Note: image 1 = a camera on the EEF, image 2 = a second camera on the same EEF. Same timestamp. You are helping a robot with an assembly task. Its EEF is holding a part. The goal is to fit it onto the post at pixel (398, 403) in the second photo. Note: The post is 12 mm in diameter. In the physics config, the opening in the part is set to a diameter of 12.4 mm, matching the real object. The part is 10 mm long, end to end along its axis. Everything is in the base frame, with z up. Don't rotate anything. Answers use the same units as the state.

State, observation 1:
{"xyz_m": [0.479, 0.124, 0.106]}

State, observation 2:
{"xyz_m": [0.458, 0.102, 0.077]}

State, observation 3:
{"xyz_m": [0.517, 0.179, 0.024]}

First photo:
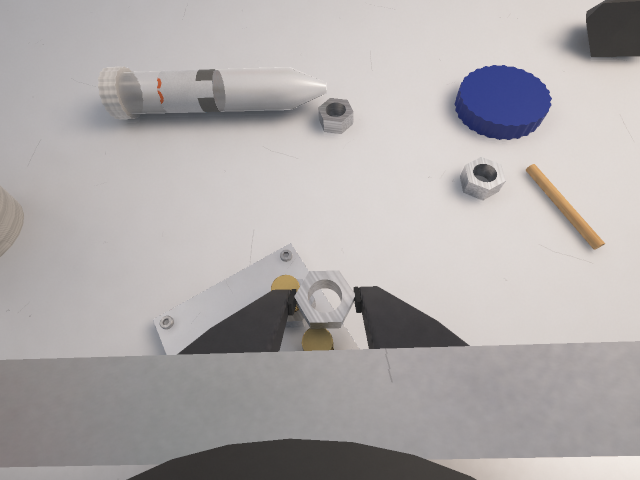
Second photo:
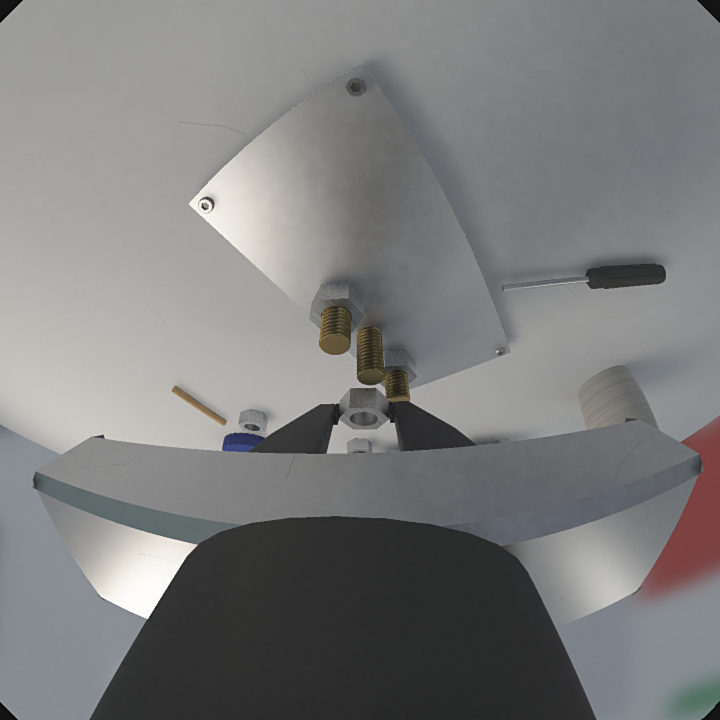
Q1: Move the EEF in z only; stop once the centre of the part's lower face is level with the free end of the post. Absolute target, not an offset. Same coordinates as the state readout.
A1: [0.517, 0.179, 0.022]

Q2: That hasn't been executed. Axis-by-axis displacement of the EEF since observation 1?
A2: [0.038, 0.055, -0.082]

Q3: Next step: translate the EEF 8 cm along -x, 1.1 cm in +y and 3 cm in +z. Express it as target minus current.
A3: [-0.080, 0.011, 0.030]
